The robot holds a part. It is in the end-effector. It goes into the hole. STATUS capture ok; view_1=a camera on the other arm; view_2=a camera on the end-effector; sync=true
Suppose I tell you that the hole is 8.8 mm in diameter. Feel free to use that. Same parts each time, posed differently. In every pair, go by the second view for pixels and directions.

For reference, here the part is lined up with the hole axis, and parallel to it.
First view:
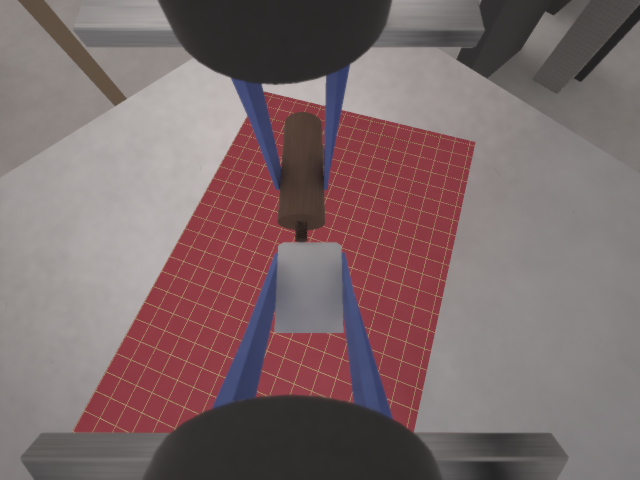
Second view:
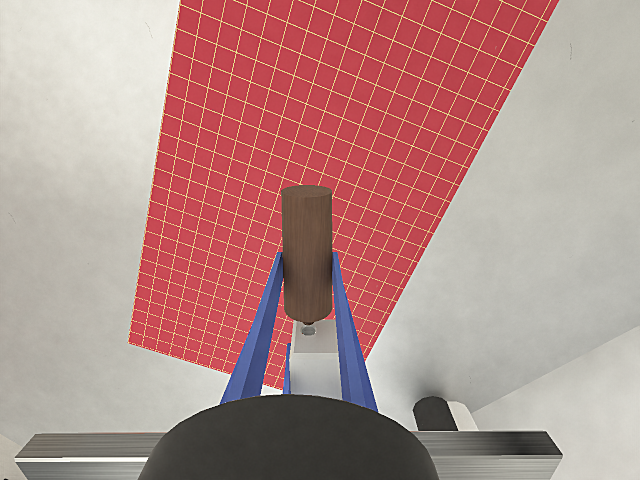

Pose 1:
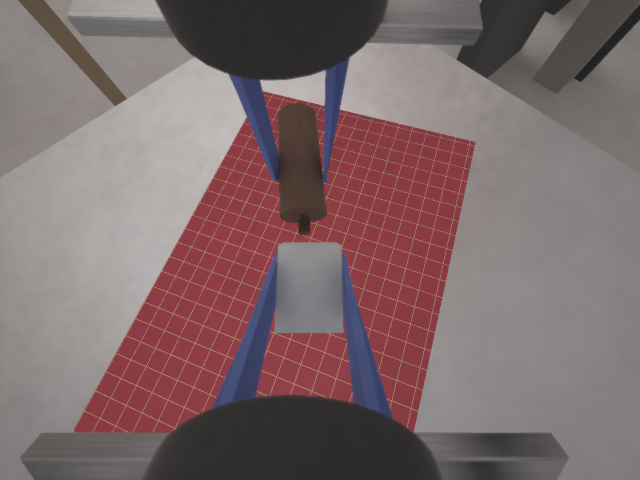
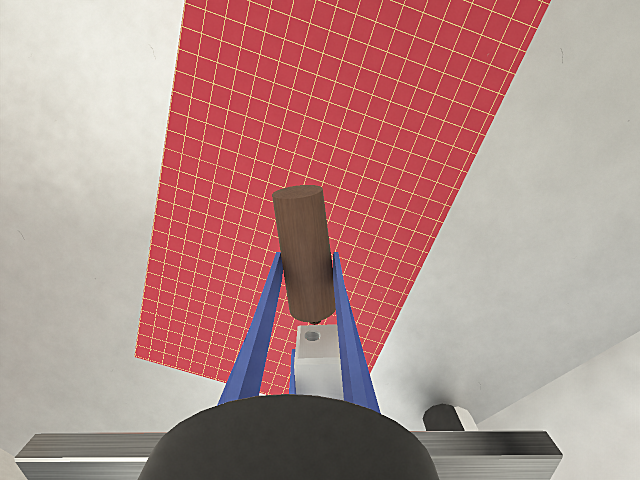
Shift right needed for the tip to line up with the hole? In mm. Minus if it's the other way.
-2.2

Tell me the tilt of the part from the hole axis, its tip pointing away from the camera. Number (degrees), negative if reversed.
2.3

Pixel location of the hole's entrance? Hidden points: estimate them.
(312, 335)
